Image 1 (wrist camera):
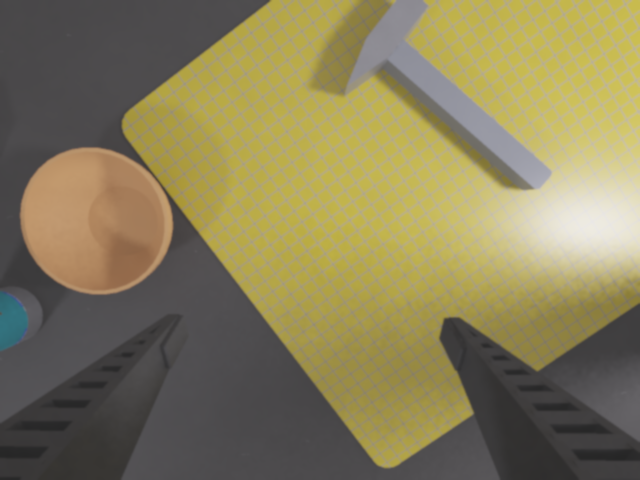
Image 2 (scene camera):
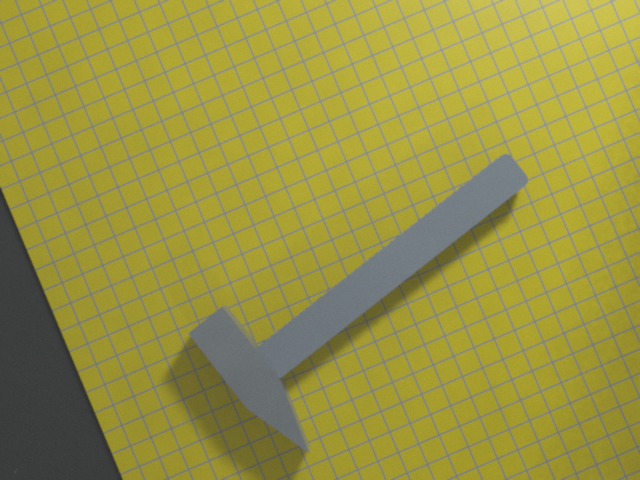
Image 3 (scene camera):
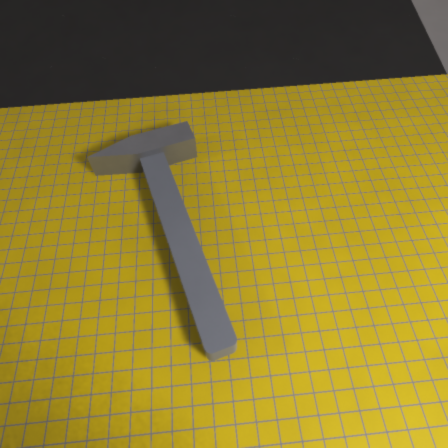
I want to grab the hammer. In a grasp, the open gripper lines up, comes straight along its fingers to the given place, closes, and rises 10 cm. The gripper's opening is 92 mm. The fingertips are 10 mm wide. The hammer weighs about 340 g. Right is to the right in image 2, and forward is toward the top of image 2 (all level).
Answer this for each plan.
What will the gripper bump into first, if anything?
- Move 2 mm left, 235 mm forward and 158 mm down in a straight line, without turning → Nothing
